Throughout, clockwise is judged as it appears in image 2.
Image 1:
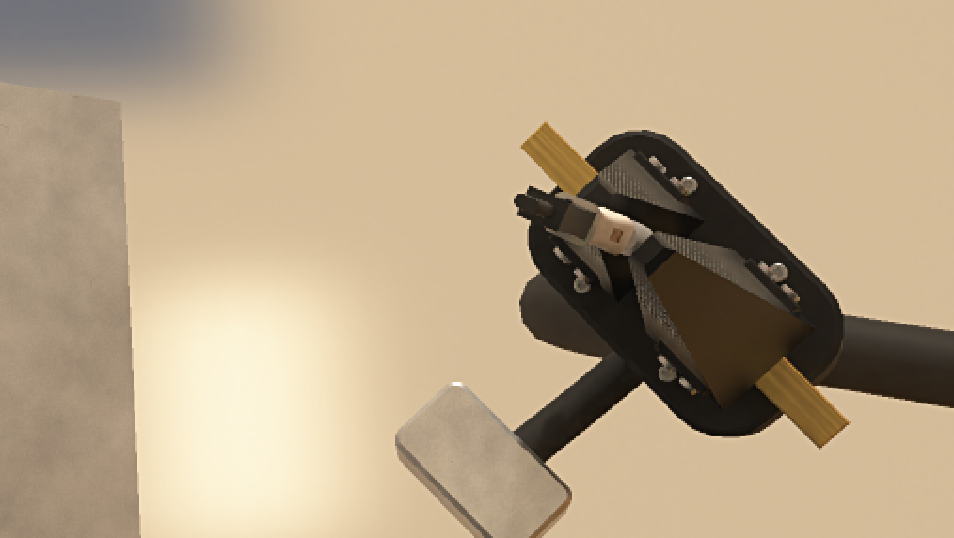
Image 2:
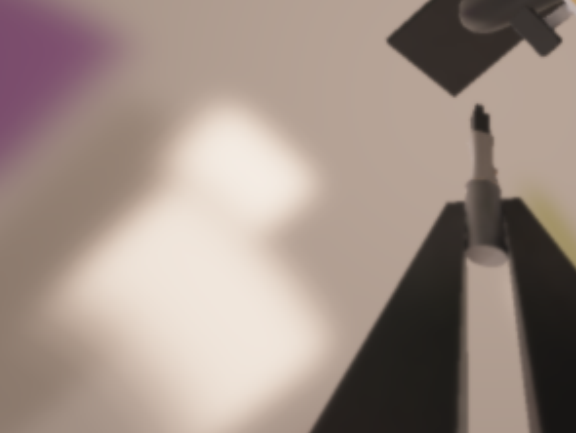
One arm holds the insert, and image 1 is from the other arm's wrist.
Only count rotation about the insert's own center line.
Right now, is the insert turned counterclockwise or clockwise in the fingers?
Clockwise

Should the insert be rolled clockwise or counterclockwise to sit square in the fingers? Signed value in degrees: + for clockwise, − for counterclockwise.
-21
